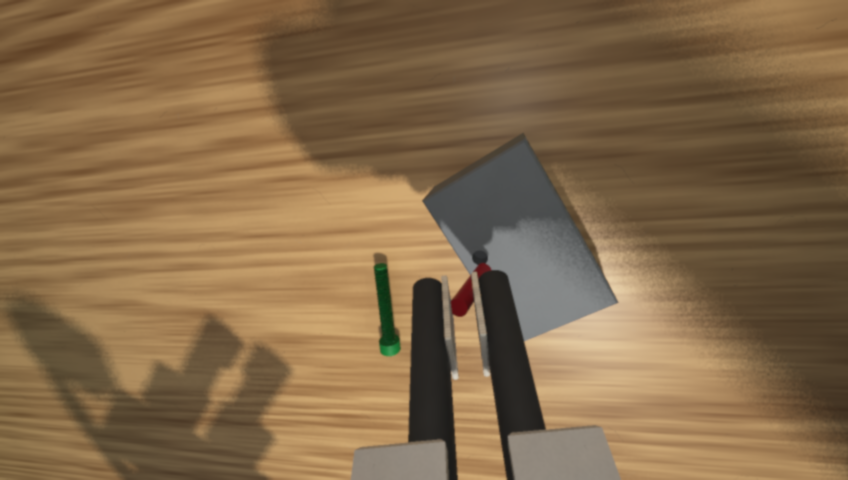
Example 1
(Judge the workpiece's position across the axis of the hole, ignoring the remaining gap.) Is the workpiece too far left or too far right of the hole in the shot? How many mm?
Right, 3 mm
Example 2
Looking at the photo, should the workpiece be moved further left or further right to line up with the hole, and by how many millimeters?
Further left, 3 mm
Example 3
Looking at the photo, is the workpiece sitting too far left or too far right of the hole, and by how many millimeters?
Too far right, 3 mm
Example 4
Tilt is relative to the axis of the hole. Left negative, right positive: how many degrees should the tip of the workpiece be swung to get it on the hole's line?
-11°
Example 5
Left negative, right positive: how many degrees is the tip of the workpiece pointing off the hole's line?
11°
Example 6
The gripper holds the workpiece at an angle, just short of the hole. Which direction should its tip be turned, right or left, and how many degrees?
Left, 11 degrees
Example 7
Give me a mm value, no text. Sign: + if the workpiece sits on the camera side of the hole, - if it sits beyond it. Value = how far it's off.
-2
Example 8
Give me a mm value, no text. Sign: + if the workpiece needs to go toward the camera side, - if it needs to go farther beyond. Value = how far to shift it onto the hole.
2
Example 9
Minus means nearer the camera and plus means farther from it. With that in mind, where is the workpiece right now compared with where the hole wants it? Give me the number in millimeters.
+2 mm
